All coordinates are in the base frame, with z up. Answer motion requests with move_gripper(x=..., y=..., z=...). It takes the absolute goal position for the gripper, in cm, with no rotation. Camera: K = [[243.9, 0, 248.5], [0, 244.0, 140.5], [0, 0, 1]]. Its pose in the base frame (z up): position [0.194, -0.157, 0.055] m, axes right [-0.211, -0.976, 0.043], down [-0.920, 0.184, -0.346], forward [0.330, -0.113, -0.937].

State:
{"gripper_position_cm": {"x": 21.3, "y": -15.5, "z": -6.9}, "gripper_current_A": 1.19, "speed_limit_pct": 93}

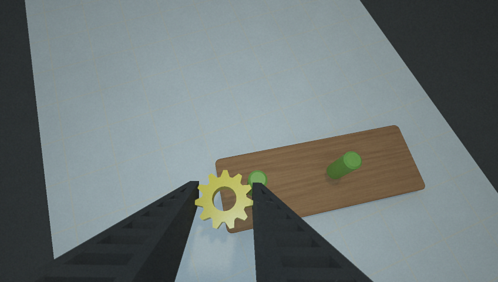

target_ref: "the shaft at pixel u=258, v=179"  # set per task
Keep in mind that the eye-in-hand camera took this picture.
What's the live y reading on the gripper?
-15.5 cm
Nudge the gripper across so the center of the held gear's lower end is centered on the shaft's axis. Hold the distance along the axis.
move_gripper(x=22.1, y=-17.4, z=-6.9)
